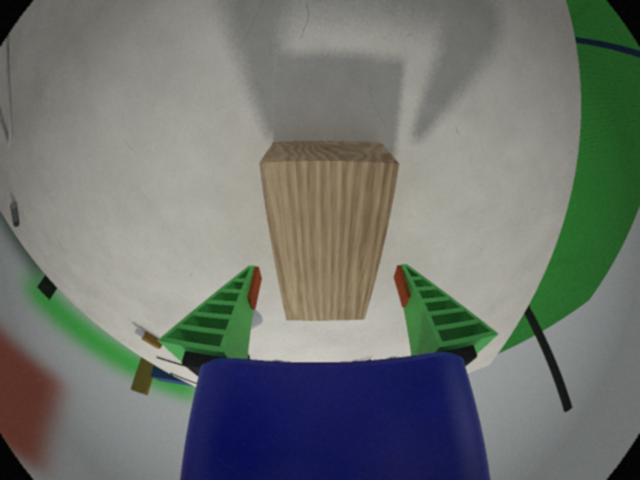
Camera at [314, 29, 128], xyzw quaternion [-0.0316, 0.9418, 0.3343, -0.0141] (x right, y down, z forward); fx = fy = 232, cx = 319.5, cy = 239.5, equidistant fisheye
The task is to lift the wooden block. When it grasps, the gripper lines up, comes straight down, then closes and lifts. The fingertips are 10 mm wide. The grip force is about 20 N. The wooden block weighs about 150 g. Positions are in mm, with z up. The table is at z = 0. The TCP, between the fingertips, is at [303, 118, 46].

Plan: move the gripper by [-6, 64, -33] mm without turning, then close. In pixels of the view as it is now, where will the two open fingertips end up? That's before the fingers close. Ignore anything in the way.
[283, 296] and [370, 295]

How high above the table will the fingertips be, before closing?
12 mm

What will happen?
It's held firmly, and lifts cleanly.

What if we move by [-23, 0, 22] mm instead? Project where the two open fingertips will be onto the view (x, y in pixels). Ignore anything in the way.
[301, 309] and [443, 301]

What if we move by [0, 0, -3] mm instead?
[261, 268] and [393, 267]
